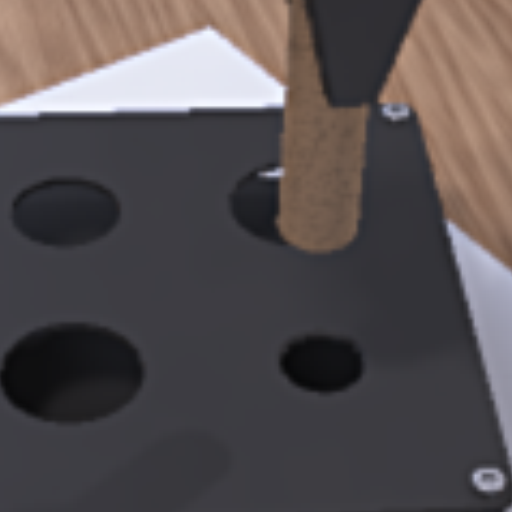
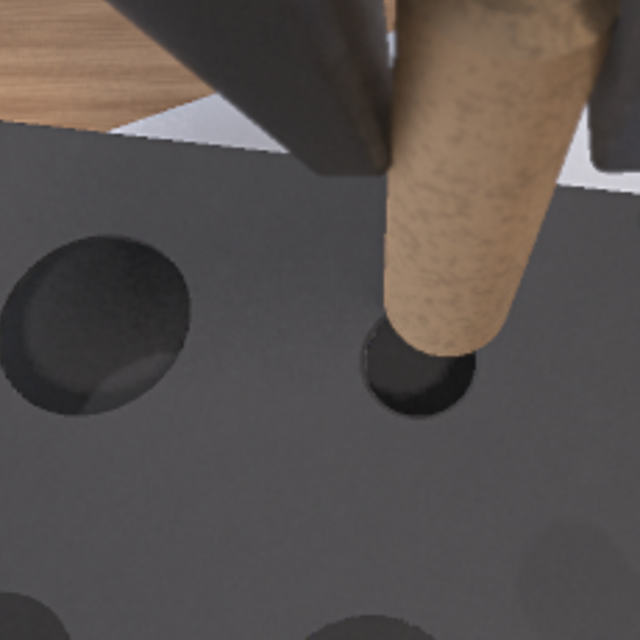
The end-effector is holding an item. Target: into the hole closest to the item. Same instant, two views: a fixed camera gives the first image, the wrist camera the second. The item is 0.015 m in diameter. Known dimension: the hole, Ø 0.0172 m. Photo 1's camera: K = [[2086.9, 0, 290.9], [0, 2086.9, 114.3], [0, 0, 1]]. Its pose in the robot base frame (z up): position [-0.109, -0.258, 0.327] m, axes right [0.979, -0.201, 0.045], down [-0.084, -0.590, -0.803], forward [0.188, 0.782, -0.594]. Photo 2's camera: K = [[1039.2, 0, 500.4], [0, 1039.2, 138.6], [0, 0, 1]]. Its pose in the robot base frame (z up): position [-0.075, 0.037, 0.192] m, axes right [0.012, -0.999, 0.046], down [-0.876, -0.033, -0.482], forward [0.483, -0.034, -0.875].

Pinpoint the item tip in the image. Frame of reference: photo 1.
(317, 231)
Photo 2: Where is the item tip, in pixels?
(446, 299)
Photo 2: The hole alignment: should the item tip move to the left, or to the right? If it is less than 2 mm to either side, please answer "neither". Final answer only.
Left
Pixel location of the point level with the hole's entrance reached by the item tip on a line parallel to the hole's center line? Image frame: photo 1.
(307, 377)
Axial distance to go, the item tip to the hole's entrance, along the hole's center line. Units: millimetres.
38.0 mm
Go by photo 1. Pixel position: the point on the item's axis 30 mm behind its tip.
(325, 111)
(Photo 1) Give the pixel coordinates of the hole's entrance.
(322, 360)
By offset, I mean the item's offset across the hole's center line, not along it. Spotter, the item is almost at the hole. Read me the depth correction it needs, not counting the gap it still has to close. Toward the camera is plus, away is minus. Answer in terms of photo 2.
-4.4 mm
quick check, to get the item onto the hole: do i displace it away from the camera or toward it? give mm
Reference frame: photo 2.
away from the camera, 4.4 mm
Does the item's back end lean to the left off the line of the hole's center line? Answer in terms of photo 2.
No
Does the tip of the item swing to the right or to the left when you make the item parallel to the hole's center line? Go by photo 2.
Right
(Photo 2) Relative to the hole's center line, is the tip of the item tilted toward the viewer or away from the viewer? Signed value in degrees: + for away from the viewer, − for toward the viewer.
+1
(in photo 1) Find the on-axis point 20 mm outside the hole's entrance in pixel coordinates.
(328, 286)
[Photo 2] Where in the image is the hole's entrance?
(420, 359)
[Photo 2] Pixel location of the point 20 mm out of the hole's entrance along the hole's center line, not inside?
(417, 316)
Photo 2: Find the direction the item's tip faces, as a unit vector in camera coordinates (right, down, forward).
[-0.11, 0.46, 0.88]
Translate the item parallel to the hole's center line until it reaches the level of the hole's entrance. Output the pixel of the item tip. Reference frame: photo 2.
(446, 386)
